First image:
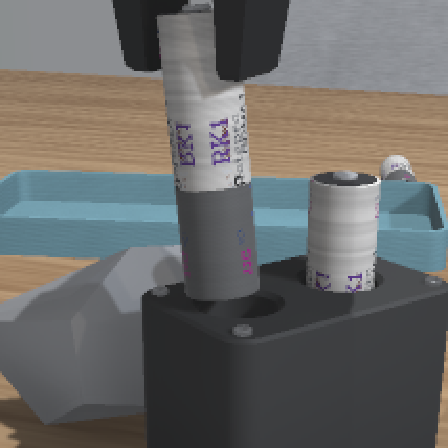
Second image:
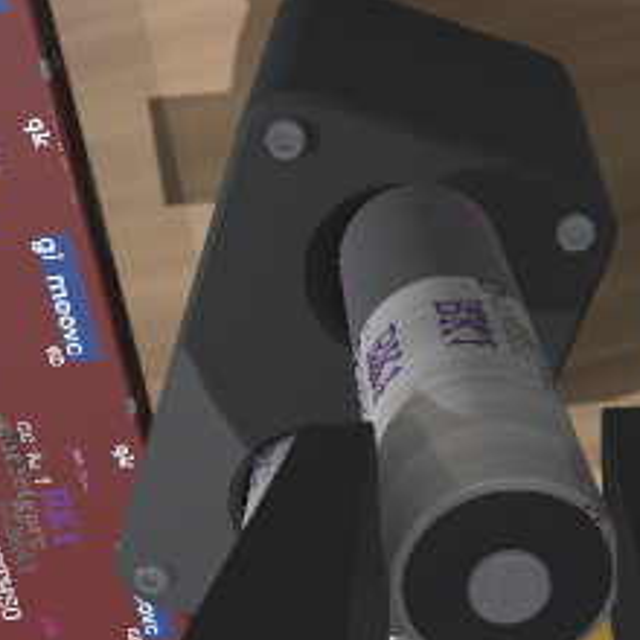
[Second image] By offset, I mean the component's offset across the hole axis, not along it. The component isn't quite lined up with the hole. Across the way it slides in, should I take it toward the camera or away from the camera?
away

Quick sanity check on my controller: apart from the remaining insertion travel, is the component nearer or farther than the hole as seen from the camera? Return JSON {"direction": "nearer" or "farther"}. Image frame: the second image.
{"direction": "nearer"}

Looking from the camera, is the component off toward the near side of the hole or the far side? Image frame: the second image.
Near side

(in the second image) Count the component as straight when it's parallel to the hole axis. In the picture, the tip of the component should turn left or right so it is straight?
right

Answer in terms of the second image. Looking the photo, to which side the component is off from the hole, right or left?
Right

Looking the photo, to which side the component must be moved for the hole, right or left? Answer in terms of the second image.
Left
